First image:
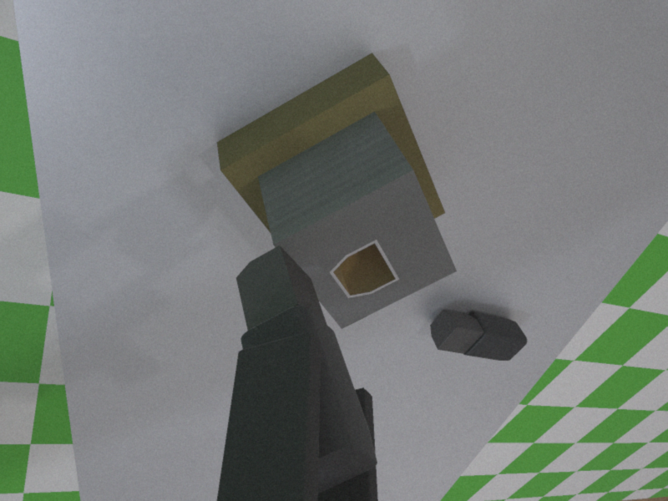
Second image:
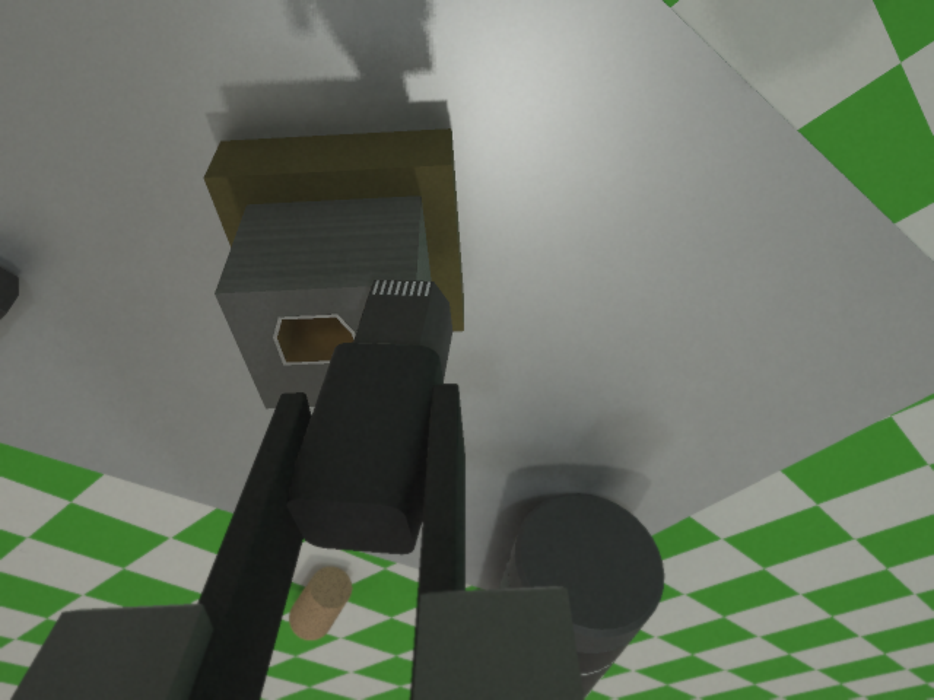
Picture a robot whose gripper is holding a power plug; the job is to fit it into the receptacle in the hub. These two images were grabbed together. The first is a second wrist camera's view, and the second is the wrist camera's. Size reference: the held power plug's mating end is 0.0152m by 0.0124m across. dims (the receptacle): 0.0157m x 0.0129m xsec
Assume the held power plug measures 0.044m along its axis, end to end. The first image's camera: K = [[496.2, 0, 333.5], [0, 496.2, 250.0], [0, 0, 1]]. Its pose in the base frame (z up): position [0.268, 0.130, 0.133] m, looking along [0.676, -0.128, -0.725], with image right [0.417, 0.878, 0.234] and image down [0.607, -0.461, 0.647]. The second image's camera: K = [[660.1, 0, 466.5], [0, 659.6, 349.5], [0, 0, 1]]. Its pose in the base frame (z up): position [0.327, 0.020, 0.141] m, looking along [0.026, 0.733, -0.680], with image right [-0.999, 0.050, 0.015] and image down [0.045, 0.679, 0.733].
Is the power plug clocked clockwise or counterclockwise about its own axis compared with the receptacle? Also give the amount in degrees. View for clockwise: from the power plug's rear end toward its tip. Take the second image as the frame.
counterclockwise, 1°
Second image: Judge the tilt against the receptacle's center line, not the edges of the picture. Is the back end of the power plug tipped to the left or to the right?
left
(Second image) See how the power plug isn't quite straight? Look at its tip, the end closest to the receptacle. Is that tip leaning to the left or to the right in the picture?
Right
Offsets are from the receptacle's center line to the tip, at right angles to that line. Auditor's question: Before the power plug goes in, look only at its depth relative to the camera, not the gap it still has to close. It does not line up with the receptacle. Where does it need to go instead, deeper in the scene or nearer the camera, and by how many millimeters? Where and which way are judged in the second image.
Deeper in the scene, 21.4 mm
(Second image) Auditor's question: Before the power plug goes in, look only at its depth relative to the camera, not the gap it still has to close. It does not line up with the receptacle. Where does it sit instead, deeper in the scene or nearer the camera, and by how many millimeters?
Nearer the camera, 21.4 mm
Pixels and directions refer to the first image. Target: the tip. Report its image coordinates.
(272, 275)
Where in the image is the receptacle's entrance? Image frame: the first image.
(363, 272)
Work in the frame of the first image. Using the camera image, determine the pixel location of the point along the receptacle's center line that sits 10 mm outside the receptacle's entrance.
(374, 300)
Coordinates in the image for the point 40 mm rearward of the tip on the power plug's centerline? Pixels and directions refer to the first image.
(321, 449)
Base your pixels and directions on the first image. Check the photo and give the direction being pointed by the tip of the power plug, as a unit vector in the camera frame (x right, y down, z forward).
[-0.29, -0.72, 0.63]
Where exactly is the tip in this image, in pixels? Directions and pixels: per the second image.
(408, 305)
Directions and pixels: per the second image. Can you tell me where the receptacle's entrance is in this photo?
(315, 340)
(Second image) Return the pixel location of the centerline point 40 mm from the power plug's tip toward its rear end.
(358, 501)
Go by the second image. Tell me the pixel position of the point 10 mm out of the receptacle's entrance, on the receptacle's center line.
(308, 376)
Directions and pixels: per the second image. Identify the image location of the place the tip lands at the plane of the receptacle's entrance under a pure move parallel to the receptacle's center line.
(410, 275)
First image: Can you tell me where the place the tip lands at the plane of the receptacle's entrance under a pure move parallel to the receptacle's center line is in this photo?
(267, 251)
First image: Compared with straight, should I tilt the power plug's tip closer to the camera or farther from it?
Farther from the camera.
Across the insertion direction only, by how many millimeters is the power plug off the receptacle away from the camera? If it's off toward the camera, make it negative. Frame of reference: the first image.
-17.1 mm
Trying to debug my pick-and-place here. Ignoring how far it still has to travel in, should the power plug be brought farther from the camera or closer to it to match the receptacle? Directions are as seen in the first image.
Farther
